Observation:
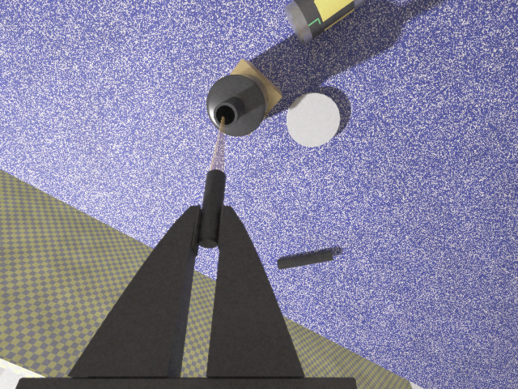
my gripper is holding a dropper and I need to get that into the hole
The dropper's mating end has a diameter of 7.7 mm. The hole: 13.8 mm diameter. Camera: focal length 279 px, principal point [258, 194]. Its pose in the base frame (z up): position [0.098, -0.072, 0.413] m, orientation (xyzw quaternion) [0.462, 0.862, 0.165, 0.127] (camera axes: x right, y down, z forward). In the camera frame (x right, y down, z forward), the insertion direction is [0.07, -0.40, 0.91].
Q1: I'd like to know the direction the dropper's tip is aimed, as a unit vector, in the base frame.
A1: [-0.38, -0.32, -0.87]
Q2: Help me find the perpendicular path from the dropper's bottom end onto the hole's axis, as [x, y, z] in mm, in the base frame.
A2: [5.0, -2.3, 0.0]
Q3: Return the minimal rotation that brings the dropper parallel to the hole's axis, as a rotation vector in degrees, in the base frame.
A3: [19, -23, 0]
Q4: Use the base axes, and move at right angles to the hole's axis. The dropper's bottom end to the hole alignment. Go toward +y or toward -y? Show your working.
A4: Move to the right ≈ -4.6 mm, along [-0.54, 0.84, 0.00]
Move toward the bottom of the picture ≈ 3.0 mm, along [0.84, 0.54, 0.00]
y: -4.6 × 0.84 + 3.0 × 0.54 = -2.2 mm
So: -y
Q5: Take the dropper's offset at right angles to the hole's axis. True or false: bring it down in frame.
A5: True
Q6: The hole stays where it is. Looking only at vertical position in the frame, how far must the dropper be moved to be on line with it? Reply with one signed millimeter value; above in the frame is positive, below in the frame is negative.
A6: -3.0 mm
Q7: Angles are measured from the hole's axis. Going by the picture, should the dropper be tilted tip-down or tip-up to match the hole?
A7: tip-down
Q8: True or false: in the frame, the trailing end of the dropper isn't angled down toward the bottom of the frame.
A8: False
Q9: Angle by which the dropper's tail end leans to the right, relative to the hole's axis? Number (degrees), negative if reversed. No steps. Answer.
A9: 3
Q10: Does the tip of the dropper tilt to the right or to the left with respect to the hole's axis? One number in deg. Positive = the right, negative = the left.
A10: -3
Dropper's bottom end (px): [223, 117]
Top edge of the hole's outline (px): [224, 105]
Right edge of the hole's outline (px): [234, 115]
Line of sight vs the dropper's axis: 38°
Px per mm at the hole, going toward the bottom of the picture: 1.4
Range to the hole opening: 21.1 cm
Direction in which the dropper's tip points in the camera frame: [0.00, -0.80, 0.60]
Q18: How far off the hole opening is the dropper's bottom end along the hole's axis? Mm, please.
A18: Unclear when looking along the axis: probably 22 to 44 mm. A look from the side would help.
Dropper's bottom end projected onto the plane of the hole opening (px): [231, 111]
